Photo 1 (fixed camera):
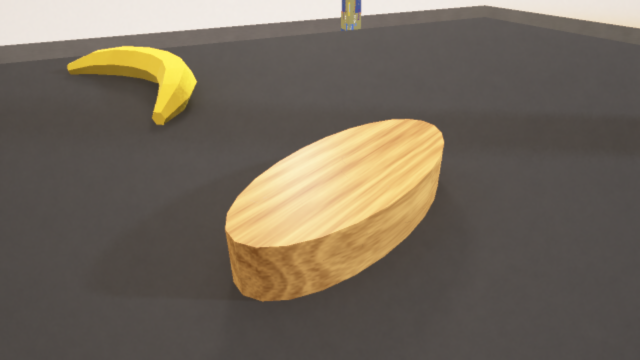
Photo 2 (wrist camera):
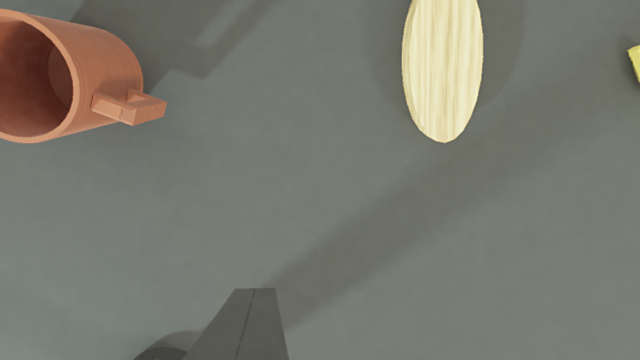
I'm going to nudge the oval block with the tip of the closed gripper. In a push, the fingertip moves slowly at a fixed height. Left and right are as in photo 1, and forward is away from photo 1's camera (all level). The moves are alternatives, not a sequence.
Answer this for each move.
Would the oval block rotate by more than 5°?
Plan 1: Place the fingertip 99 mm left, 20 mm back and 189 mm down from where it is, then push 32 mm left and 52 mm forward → Yes.
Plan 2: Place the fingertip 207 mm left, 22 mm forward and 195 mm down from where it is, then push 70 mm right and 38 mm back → Yes.
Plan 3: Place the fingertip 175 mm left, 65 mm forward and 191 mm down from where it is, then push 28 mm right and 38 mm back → No.
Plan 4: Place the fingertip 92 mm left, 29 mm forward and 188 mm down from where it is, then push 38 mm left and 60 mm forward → Yes.
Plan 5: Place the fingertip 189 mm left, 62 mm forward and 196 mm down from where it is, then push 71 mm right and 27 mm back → Yes.
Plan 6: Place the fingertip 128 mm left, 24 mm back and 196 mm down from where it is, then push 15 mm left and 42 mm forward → No.
